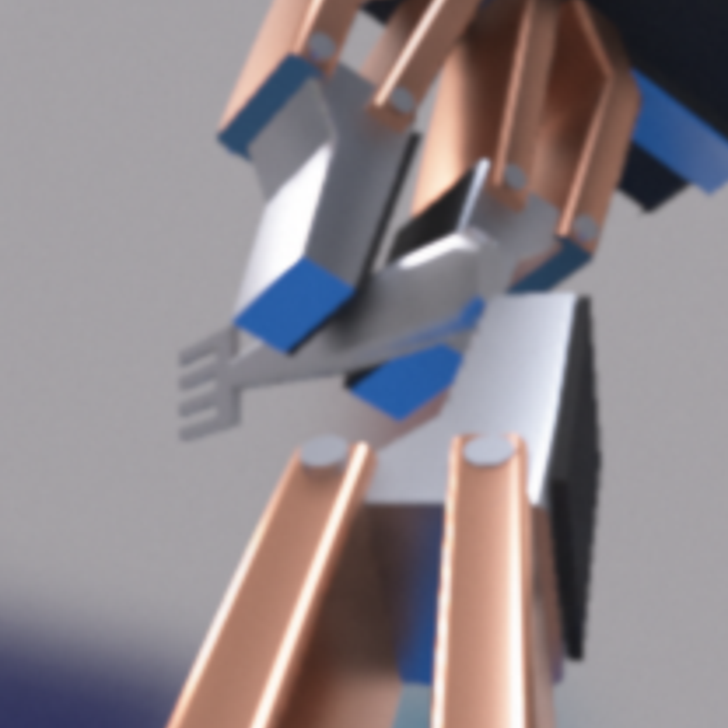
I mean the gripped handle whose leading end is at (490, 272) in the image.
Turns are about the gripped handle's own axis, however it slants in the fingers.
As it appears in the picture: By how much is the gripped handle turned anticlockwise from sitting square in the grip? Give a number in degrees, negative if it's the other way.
28

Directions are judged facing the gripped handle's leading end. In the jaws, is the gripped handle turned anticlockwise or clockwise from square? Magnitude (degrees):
28° anticlockwise

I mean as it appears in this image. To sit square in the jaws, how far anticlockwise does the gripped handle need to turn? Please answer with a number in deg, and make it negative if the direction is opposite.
-28
